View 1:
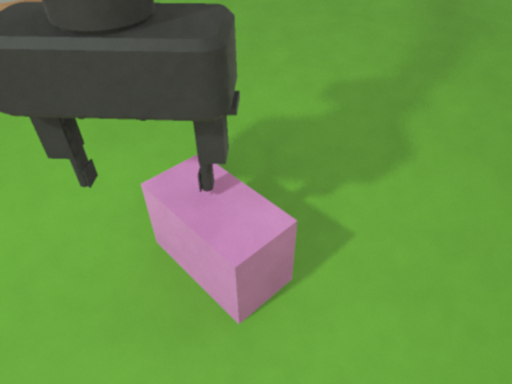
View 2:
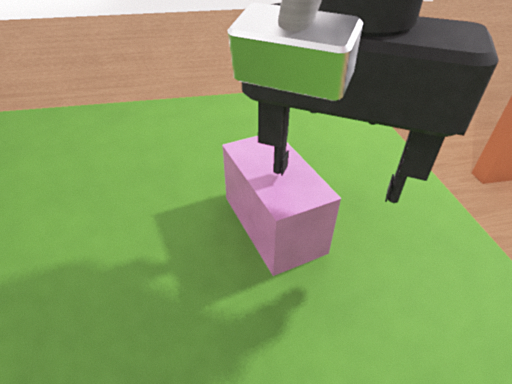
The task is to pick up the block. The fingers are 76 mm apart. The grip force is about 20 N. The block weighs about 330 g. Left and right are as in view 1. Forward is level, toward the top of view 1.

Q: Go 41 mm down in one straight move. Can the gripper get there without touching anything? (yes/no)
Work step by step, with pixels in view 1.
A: Path of the gripper's tip: (147, 183) to (157, 223)
Height above the table: 71 mm to 31 mm
After 7 mm, a finger hits the block at (205, 186).
Answer: no
